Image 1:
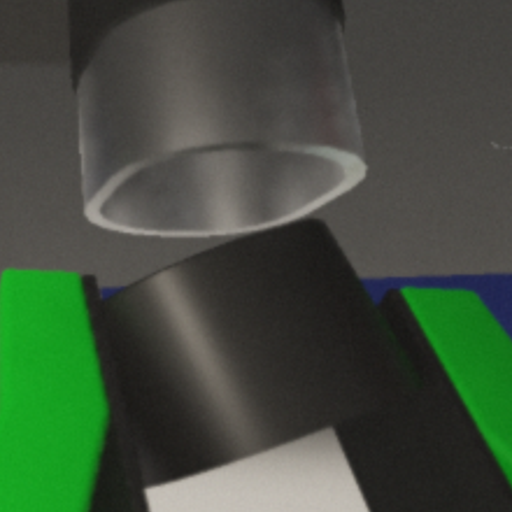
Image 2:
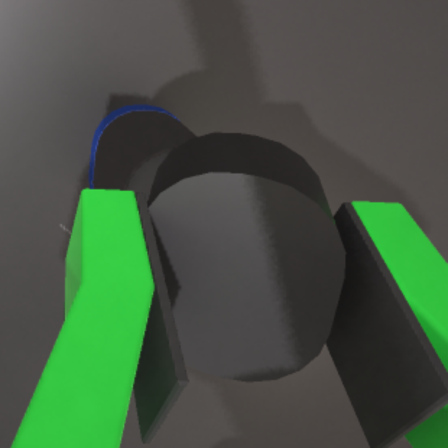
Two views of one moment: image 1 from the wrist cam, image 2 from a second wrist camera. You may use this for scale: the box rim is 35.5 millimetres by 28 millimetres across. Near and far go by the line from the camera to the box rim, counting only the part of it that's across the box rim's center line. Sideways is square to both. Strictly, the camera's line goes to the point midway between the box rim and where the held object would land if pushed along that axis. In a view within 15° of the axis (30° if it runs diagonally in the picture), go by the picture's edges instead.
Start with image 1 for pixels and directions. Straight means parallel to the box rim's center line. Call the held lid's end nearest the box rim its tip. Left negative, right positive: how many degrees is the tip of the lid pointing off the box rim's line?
-21°
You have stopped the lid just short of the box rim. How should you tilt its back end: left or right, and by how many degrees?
Left, 21°
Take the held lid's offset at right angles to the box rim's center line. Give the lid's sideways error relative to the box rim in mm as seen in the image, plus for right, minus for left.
-4.8 mm
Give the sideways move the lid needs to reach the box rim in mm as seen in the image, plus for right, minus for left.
+4.8 mm
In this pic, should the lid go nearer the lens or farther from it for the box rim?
Nearer
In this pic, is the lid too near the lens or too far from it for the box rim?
Too far
